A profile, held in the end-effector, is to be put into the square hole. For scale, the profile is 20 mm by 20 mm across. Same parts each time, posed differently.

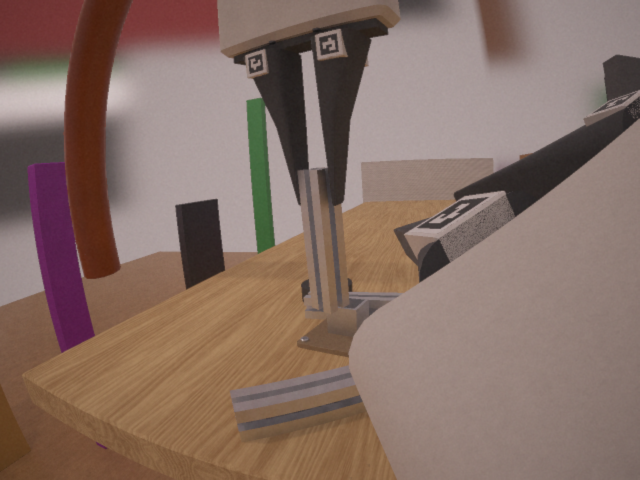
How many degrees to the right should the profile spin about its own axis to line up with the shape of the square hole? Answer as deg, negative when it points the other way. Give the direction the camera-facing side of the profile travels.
18

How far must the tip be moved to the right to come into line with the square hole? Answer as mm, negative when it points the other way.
13

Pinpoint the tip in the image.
(330, 305)

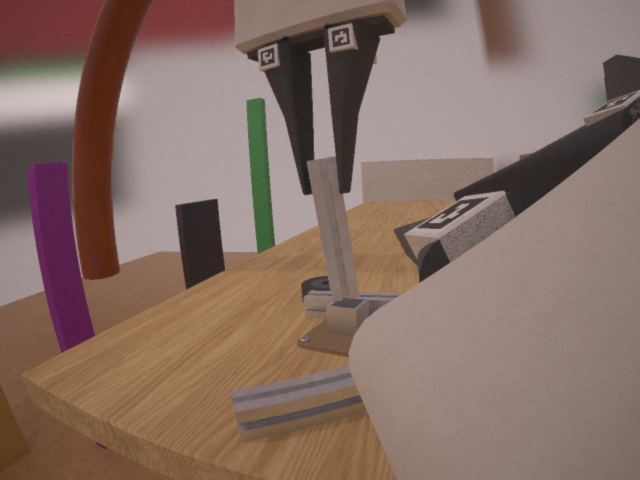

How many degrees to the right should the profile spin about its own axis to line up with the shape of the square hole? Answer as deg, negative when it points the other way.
-32

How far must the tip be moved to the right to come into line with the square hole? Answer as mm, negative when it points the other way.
2

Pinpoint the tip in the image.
(344, 294)

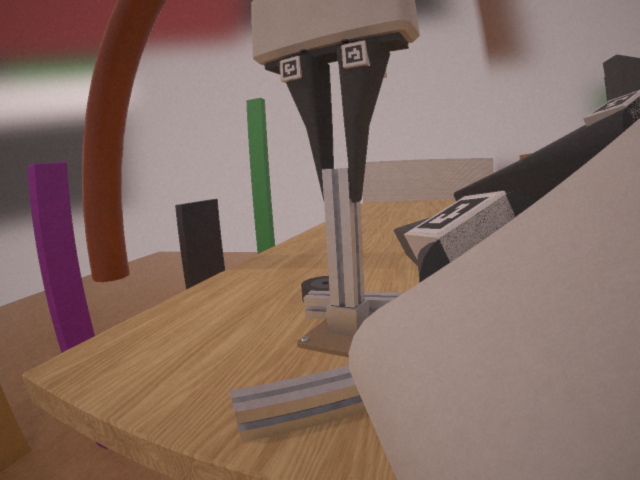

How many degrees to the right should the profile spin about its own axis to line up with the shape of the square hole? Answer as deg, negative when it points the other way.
0

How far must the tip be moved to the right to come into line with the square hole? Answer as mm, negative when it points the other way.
0

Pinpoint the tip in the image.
(347, 301)

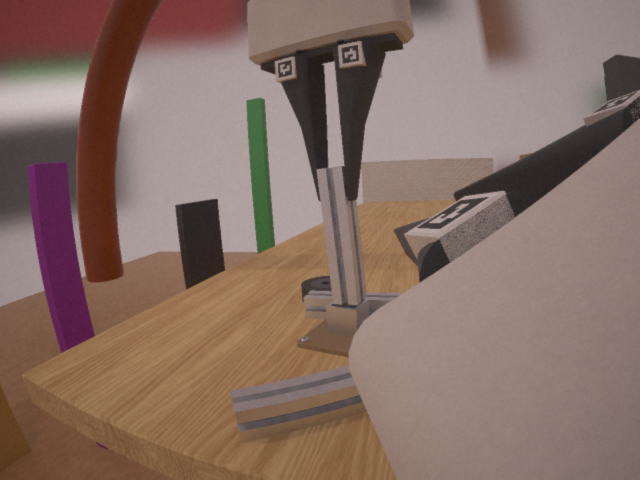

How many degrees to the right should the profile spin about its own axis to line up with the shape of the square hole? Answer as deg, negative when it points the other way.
-1

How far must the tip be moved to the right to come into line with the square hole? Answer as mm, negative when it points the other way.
-2

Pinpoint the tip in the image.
(350, 300)

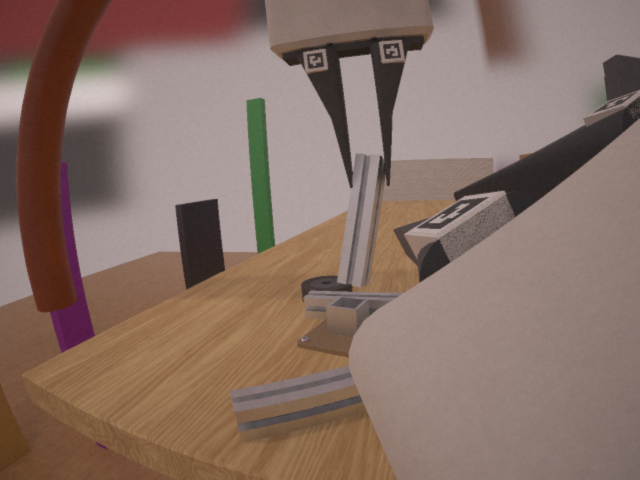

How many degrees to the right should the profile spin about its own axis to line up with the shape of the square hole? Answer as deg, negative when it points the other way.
-1

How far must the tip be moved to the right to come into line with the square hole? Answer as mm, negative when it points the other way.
-5

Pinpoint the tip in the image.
(353, 283)
